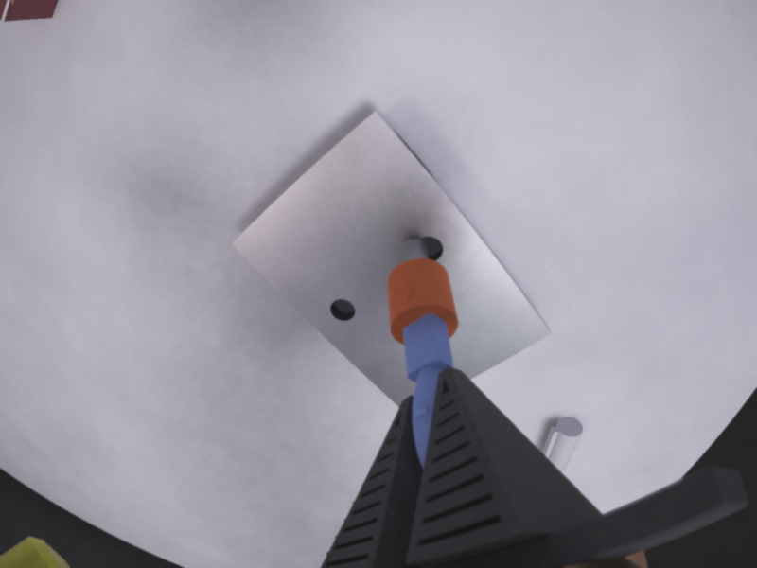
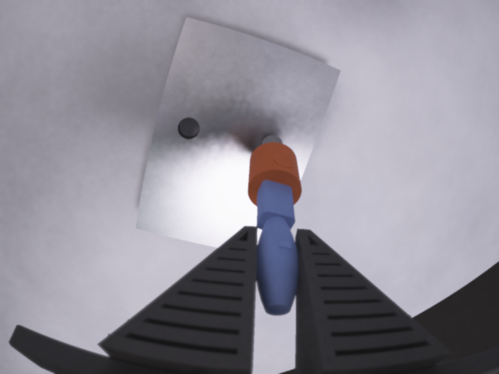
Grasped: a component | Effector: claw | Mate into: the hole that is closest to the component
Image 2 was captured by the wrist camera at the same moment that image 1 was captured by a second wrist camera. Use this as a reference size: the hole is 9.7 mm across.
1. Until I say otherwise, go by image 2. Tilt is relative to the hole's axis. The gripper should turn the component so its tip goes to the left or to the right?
So the tip goes to the left.
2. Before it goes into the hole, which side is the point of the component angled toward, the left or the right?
It's angled toward the right.
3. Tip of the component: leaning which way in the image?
Right
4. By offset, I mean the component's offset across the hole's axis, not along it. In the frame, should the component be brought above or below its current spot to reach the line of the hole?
Below
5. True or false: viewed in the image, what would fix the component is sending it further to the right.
True
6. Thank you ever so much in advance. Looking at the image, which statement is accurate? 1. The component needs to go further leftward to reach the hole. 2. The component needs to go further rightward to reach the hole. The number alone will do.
2
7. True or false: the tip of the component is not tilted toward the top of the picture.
False
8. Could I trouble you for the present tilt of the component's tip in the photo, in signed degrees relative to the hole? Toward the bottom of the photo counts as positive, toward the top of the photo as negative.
-17°
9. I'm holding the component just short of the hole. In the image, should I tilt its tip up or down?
Down
